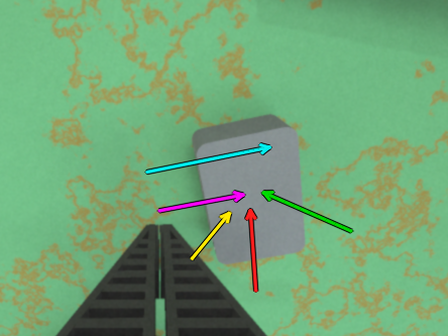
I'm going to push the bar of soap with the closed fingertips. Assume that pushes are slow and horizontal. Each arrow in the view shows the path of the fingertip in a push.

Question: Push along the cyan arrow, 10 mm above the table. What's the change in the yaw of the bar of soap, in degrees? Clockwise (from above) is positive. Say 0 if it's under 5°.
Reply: 49
